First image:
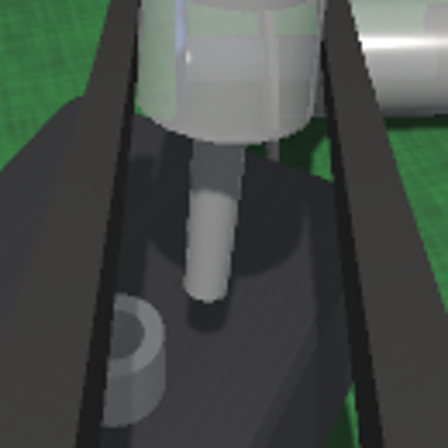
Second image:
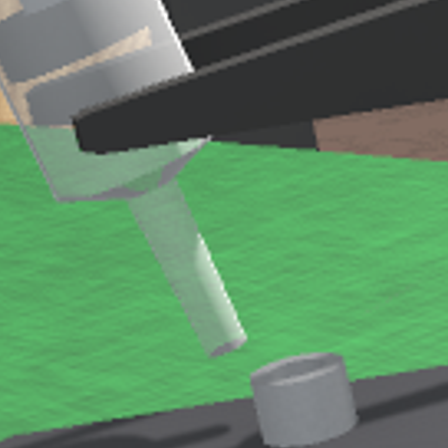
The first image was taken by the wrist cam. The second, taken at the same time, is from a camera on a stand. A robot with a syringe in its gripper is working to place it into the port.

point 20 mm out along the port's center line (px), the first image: x=108, y=191
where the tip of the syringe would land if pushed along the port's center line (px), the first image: x=205, y=299
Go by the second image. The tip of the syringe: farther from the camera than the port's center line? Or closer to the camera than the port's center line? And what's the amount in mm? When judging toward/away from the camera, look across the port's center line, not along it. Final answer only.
farther, 8 mm
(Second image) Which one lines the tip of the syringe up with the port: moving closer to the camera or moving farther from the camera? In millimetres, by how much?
closer, 8 mm
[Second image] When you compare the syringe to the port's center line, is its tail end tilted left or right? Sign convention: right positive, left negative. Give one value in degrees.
-12
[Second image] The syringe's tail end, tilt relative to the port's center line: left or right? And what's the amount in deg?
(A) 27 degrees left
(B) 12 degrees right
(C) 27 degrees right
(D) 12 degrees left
D
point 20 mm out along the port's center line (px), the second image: x=258, y=196
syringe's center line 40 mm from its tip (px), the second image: x=71, y=25
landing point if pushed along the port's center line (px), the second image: x=231, y=362
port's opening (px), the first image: x=115, y=334
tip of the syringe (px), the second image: x=227, y=347
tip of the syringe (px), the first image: x=205, y=287
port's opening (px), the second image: x=296, y=368
